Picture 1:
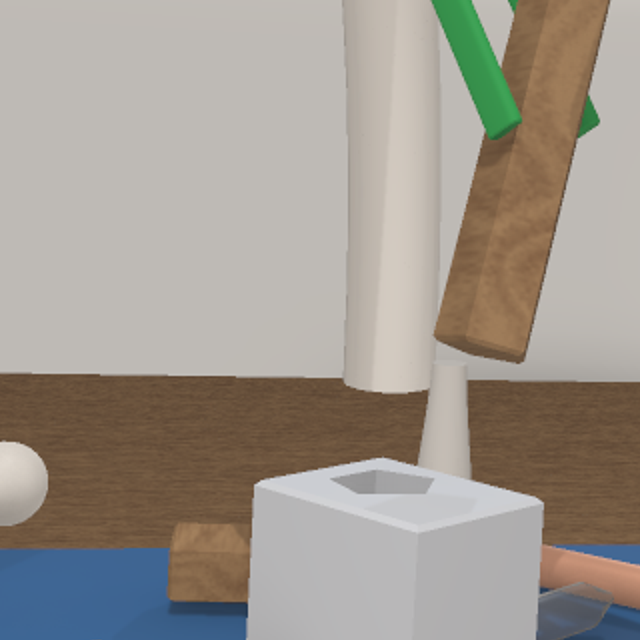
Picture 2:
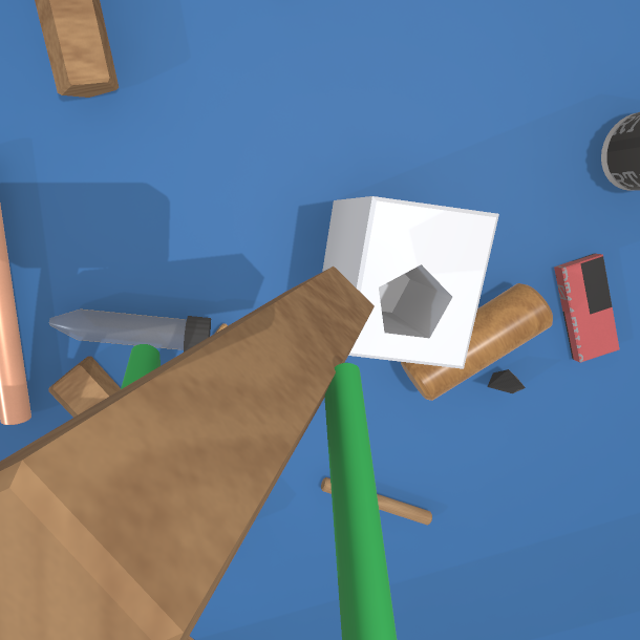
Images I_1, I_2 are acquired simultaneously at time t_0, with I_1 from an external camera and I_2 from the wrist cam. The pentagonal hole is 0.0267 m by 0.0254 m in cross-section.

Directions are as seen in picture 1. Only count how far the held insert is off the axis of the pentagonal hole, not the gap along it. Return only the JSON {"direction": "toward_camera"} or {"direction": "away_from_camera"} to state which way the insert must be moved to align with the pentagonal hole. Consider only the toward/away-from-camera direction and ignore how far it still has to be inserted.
{"direction": "toward_camera"}
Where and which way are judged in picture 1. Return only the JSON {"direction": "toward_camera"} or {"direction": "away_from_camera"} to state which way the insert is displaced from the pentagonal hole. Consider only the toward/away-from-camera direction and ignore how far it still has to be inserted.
{"direction": "away_from_camera"}
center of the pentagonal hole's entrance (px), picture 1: (384, 482)
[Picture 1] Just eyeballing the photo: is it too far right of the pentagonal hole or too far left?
It's too far right.
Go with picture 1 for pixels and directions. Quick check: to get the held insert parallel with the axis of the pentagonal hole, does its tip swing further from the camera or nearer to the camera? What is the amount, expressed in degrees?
further, 17 degrees
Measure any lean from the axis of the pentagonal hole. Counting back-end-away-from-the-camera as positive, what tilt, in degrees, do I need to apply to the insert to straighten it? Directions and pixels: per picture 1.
-17 degrees
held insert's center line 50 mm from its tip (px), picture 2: (278, 362)
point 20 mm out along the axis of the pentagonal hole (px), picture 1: (389, 402)
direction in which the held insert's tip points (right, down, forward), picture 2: [0.31, -0.23, 0.92]
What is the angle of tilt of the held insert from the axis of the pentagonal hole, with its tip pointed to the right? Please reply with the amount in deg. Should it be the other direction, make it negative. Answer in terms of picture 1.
-11
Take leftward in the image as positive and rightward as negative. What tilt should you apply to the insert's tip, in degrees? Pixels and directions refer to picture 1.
-11°
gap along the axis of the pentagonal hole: 29.5 mm
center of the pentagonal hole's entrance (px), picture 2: (413, 304)
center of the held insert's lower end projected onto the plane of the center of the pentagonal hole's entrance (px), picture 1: (476, 462)
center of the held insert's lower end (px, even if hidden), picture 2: (327, 312)
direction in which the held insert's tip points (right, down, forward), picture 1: [-0.23, 0.94, -0.26]
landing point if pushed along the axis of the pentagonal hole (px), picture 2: (314, 295)
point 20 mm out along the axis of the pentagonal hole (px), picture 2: (434, 315)
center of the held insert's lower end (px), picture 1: (482, 351)
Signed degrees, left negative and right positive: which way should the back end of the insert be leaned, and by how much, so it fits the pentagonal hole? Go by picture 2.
+20°
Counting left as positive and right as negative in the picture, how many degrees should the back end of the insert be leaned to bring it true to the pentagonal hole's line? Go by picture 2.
-20°
